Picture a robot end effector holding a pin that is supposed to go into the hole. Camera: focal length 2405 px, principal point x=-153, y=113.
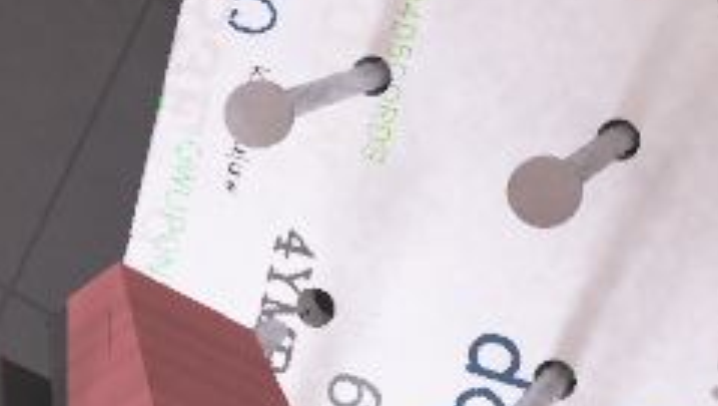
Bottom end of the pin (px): x=284, y=324
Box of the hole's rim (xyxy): [295, 287, 335, 327]
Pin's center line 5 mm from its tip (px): x=262, y=339
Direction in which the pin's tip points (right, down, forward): [0.45, -0.11, 0.88]
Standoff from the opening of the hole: 19.4 mm
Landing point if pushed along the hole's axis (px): x=356, y=279
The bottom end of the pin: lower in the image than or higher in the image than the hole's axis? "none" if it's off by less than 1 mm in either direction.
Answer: Higher
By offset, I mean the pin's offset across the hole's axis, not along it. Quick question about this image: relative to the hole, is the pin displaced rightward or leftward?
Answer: It's displaced rightward.
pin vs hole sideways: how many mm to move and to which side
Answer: 3.1 mm, left
